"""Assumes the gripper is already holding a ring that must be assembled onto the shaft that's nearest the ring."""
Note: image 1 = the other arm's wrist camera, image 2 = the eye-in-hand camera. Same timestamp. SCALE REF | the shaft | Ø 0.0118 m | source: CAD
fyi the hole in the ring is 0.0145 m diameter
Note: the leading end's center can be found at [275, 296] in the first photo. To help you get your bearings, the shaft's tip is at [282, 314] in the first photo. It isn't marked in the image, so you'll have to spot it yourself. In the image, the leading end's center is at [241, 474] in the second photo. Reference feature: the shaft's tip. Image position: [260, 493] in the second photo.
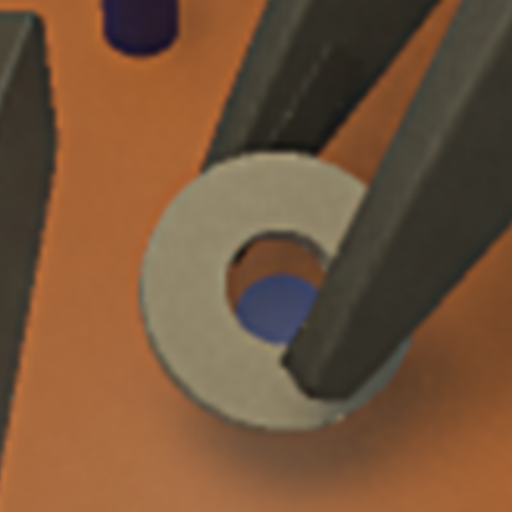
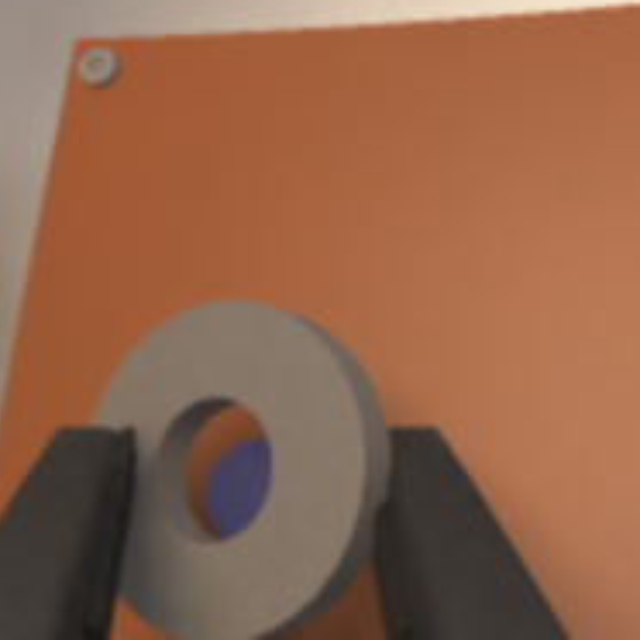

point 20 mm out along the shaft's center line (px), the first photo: [290, 229]
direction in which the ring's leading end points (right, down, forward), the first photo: [-0.23, 0.32, 0.92]
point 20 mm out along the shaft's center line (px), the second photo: [188, 466]
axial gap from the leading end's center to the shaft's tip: 5.7 mm
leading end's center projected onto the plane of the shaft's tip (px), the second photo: [259, 481]
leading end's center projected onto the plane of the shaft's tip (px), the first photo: [273, 319]

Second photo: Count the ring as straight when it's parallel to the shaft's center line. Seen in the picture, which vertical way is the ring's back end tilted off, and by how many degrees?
Down, 9°

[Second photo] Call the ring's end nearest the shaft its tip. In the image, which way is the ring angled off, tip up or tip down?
Tip up

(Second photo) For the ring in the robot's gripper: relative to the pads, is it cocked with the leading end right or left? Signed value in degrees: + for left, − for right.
-38

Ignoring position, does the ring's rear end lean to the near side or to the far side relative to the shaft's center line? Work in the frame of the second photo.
far side

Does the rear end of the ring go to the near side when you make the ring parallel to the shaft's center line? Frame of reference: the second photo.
yes
